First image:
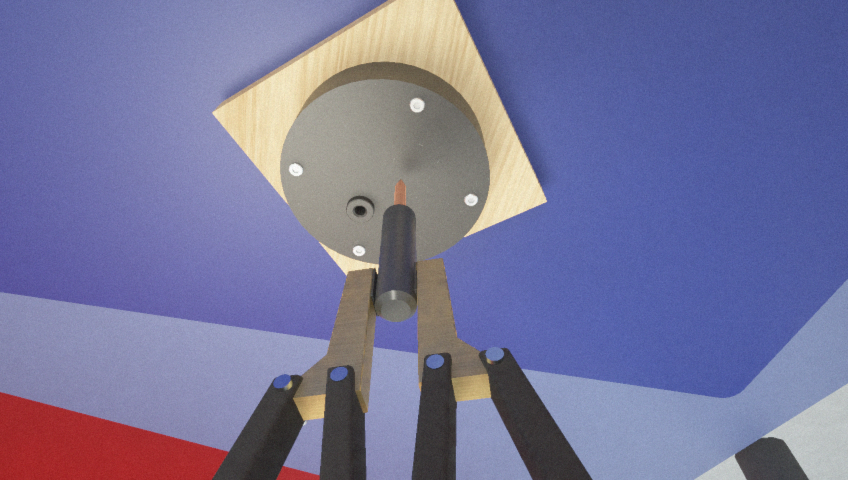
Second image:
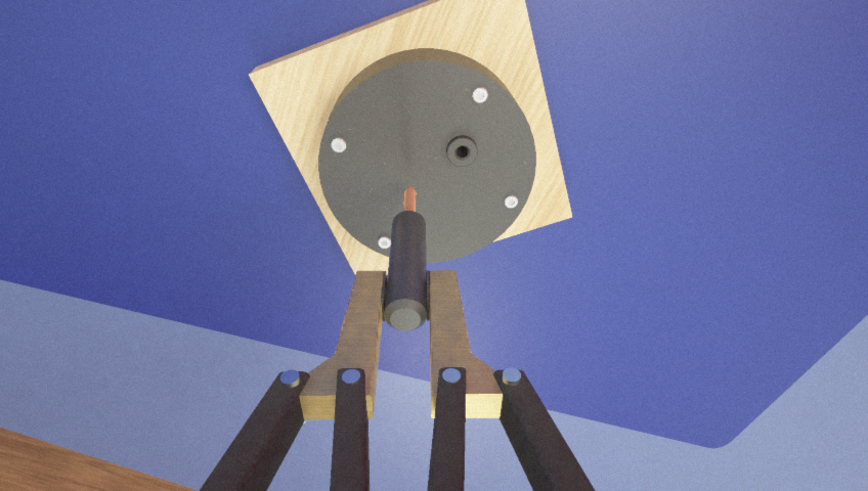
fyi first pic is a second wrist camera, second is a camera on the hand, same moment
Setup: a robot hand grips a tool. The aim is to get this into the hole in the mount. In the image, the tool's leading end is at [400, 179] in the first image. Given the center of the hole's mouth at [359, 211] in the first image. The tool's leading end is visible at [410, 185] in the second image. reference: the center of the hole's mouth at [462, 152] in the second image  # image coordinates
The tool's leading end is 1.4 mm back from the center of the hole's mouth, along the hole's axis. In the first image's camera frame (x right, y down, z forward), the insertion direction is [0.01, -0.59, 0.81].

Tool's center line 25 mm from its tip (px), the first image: [399, 207]
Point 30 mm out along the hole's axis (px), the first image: [352, 248]
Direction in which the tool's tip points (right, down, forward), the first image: [-0.02, -0.56, 0.83]
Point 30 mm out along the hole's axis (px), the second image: [470, 182]
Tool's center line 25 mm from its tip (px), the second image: [409, 213]
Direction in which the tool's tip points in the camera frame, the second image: [-0.02, -0.56, 0.83]
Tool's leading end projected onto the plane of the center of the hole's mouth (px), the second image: [410, 184]
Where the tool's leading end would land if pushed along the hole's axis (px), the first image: [401, 178]

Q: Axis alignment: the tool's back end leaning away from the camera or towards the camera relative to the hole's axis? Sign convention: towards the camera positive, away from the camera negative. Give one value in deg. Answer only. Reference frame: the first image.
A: 2

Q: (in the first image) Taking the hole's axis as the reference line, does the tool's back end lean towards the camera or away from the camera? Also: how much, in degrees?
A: 2° towards

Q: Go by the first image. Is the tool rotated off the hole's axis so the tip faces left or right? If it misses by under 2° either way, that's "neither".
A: neither

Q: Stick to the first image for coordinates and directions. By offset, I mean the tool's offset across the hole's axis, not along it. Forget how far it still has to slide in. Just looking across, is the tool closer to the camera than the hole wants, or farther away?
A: closer

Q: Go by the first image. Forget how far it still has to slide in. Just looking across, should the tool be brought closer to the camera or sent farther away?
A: farther away

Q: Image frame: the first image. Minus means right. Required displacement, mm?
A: 16.8 mm

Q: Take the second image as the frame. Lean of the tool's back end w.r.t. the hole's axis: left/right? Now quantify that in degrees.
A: 2° left

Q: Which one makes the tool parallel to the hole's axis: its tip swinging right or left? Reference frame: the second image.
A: Left
